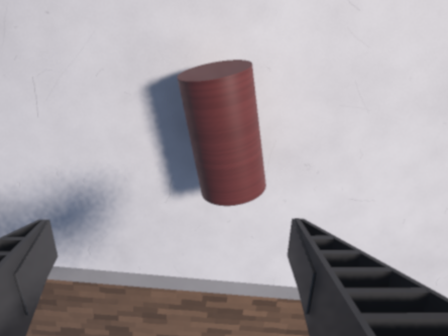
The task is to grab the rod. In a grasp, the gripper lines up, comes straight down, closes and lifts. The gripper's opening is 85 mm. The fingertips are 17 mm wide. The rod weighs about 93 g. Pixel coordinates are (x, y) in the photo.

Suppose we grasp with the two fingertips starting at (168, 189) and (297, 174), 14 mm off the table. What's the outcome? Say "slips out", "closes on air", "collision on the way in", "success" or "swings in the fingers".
success
